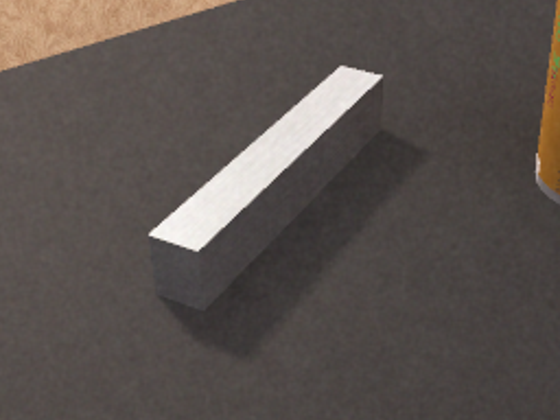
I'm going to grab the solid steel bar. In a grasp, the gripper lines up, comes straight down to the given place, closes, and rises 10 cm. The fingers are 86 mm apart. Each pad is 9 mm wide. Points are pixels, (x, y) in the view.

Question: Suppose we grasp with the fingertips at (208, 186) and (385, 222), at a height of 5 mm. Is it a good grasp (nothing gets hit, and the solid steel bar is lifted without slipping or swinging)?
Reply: Yes
